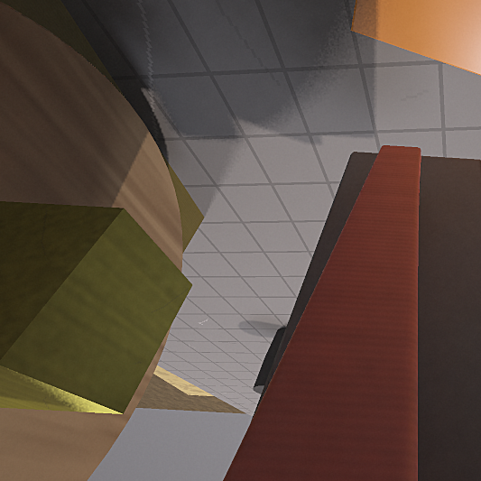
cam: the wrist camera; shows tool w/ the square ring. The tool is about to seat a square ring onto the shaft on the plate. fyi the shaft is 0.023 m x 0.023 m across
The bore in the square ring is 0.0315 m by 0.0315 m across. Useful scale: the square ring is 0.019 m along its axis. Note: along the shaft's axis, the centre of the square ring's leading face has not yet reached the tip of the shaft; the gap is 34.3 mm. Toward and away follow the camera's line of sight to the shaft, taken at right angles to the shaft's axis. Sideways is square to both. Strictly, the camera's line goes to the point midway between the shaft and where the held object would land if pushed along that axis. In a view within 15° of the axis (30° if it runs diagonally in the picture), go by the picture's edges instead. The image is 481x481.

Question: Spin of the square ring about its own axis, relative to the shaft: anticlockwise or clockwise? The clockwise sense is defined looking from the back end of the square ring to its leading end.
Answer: clockwise

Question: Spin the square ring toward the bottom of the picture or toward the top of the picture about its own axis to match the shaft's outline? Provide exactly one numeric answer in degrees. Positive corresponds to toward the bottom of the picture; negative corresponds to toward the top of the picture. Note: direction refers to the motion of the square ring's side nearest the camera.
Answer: 8

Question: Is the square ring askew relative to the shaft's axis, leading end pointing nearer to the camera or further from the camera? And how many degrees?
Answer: 0°

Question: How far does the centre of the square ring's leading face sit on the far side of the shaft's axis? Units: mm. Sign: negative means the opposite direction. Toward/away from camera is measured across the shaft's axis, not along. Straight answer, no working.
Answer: -3

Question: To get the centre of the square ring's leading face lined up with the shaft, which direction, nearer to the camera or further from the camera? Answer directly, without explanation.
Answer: further
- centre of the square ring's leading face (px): (337, 354)
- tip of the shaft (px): (123, 312)
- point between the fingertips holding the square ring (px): (401, 295)
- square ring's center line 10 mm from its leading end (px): (407, 358)
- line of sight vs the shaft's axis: 52°
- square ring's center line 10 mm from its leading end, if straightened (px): (407, 358)
